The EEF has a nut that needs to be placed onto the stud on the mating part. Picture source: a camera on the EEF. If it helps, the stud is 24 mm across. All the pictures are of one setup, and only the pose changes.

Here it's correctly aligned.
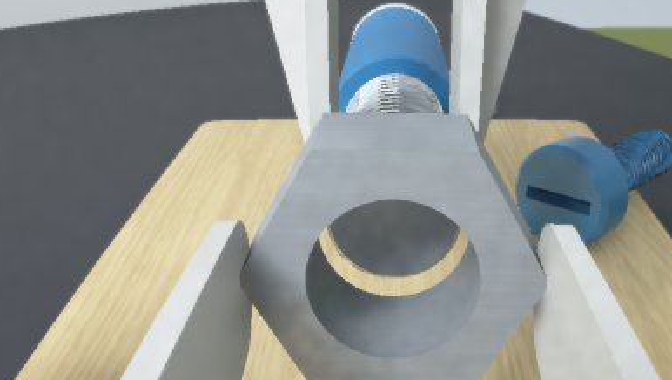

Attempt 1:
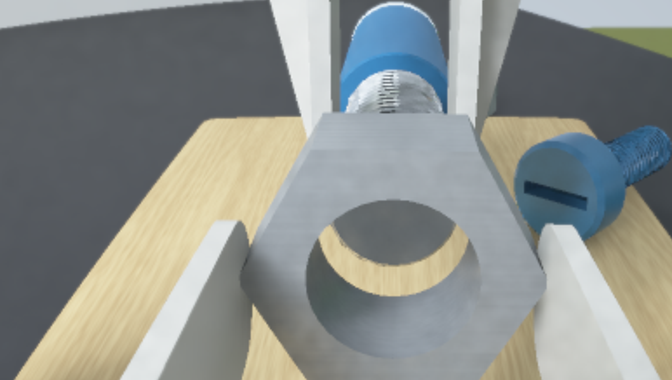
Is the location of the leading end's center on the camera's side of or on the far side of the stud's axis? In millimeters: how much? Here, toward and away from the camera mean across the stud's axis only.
0.1 mm to the far side
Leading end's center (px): (393, 228)

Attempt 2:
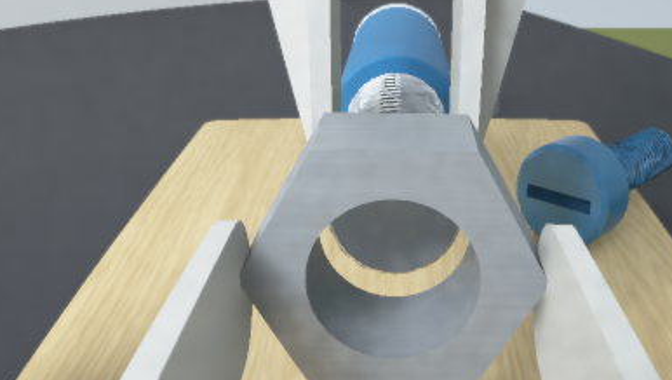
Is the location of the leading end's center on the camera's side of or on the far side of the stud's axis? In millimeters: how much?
0.2 mm to the camera's side
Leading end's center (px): (394, 228)

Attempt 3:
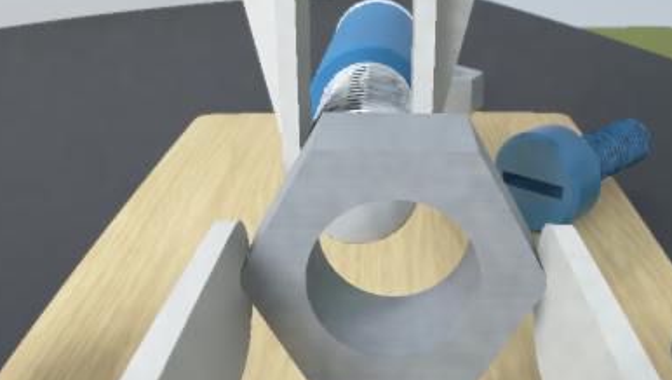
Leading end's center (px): (393, 228)

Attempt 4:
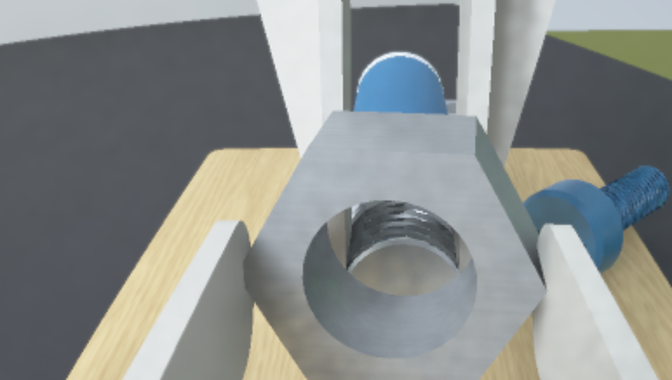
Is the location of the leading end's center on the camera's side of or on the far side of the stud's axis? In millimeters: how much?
18.7 mm to the camera's side
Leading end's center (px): (402, 227)

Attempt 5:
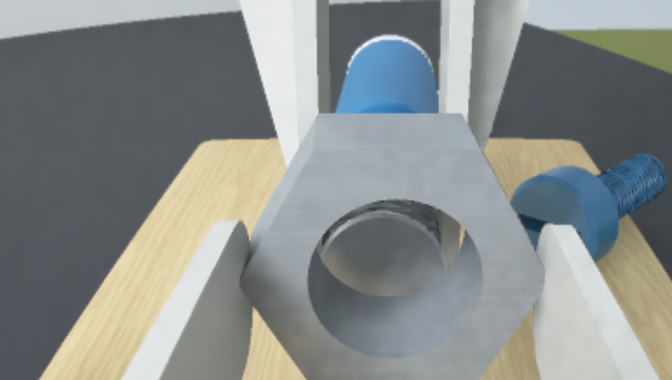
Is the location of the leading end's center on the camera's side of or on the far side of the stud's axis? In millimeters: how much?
11.7 mm to the camera's side
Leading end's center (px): (389, 228)

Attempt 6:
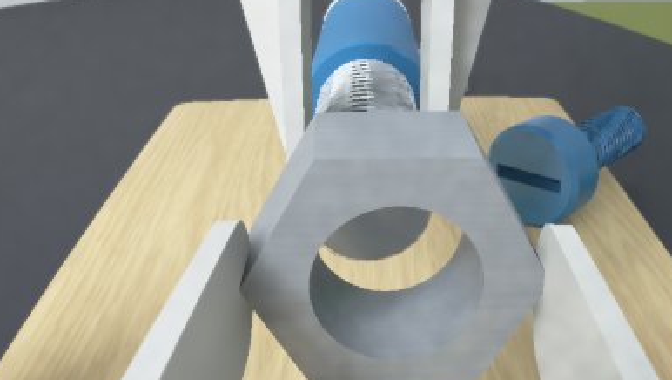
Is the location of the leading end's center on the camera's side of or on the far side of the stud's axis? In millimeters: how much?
0.1 mm to the camera's side
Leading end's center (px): (387, 224)

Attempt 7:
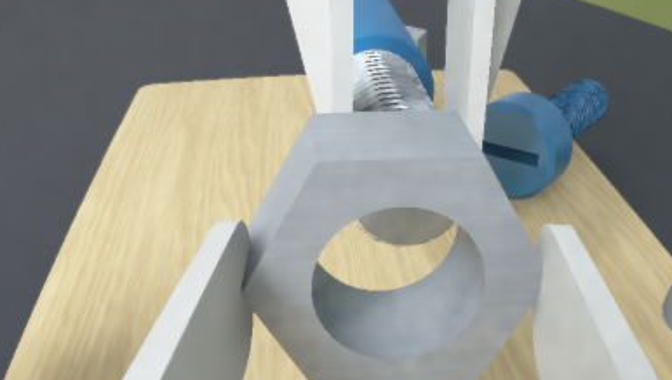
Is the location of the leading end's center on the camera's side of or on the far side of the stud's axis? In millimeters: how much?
5.2 mm to the camera's side
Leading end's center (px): (383, 224)
